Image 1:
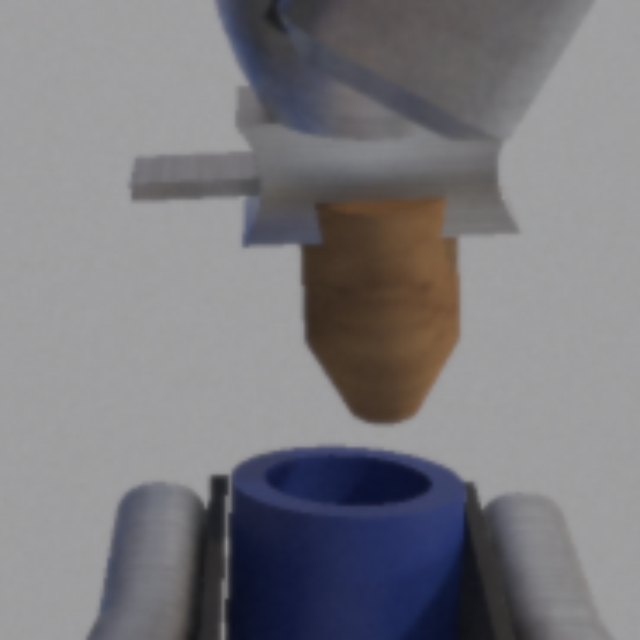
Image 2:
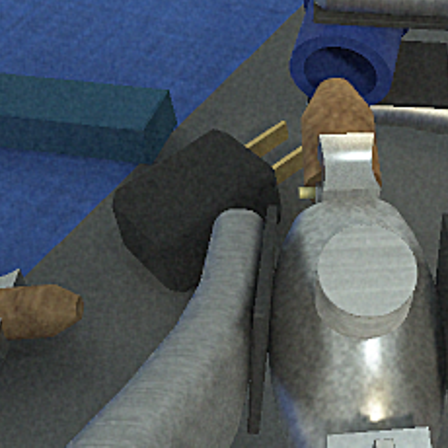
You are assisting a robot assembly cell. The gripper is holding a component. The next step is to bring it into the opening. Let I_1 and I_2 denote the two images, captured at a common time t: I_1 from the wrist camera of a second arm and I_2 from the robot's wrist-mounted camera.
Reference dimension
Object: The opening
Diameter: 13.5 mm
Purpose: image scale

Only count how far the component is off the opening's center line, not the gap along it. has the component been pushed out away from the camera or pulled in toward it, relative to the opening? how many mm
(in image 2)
pulled in toward the camera, 2.7 mm
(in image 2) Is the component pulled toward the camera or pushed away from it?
pulled
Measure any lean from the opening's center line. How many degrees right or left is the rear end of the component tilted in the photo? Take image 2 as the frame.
16° right.
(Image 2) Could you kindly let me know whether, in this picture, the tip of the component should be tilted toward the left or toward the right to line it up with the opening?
The tip should be tilted toward the right.
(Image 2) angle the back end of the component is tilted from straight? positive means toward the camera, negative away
-4°
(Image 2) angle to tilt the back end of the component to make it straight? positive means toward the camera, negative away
+4°
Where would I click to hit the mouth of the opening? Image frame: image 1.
(347, 479)
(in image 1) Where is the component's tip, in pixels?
(384, 405)
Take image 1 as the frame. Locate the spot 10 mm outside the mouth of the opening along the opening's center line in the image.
(353, 356)
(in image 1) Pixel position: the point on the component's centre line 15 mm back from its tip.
(379, 236)
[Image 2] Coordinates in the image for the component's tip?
(334, 88)
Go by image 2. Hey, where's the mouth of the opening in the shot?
(340, 73)
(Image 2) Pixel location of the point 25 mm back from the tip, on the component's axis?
(345, 217)
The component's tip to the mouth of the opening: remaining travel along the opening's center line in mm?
6.1 mm
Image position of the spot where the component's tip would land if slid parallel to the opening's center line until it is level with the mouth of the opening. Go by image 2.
(341, 63)
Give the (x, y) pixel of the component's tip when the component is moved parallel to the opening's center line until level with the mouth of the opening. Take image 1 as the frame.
(381, 480)
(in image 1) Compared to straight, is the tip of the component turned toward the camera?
No
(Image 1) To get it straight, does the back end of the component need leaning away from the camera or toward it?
Away from the camera
